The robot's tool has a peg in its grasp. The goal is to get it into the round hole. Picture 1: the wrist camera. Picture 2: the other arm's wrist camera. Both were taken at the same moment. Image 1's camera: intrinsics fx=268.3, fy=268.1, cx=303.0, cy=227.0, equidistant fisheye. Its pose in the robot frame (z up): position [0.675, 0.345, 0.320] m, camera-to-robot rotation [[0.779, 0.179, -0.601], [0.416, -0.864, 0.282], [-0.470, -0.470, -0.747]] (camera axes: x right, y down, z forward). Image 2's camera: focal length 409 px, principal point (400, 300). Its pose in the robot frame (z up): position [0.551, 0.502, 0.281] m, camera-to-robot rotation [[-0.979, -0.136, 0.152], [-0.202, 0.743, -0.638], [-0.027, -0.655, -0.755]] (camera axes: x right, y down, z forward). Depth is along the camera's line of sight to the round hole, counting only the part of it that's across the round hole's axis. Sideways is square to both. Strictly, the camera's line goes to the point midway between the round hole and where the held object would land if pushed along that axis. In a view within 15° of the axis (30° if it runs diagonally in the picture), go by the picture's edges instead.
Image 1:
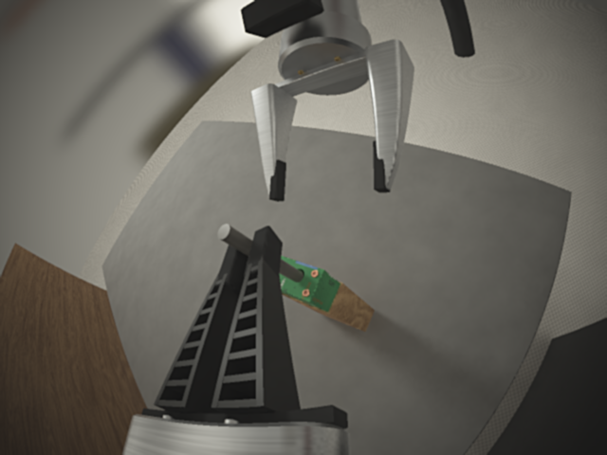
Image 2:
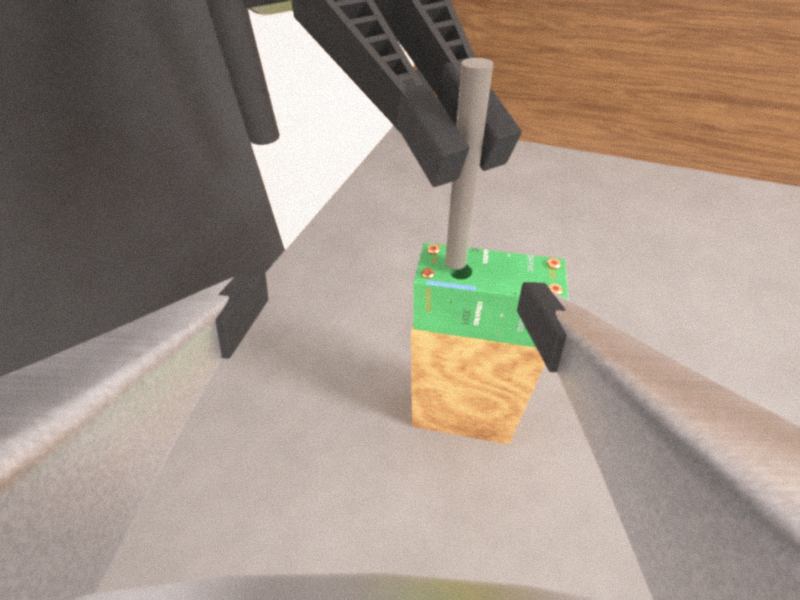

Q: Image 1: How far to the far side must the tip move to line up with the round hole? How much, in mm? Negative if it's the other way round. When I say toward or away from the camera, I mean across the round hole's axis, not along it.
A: +3.0
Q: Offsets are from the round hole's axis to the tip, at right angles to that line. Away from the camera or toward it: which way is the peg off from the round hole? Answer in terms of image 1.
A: toward
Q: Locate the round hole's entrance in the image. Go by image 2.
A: (460, 271)
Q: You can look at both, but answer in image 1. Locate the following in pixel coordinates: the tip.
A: (297, 276)
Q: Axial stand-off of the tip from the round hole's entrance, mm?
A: 3.2 mm
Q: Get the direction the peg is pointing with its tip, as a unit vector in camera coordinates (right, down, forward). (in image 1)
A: [0.49, 0.44, 0.76]
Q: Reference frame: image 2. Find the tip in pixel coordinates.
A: (455, 262)
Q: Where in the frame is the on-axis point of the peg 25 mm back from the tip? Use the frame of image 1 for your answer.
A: (279, 266)
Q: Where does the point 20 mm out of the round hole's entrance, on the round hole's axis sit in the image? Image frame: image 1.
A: (284, 265)
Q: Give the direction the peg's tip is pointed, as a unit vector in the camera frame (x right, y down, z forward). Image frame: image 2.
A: [0.02, 0.68, 0.73]
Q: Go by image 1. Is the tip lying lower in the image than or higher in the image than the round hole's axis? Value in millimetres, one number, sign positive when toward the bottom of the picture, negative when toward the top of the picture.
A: +1.4
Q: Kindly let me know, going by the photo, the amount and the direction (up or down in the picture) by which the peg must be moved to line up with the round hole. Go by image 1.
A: Up, 1.4 mm
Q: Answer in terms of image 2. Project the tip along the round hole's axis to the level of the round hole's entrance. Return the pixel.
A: (455, 267)
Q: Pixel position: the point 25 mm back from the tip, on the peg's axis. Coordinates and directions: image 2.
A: (460, 215)
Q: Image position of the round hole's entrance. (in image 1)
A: (298, 274)
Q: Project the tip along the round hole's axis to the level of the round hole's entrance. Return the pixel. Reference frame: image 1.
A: (299, 278)
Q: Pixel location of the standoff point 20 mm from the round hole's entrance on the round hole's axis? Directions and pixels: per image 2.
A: (464, 236)
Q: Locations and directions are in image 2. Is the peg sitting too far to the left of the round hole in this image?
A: Yes
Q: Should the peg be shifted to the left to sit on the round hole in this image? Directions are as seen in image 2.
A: No
